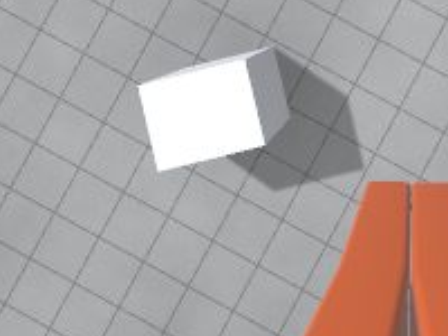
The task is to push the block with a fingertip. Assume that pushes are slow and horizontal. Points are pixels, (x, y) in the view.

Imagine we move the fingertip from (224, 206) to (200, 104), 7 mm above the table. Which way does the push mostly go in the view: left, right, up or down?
up

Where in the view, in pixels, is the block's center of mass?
(221, 103)

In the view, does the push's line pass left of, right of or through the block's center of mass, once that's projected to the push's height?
Left of it

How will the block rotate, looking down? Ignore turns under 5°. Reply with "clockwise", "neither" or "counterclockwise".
clockwise
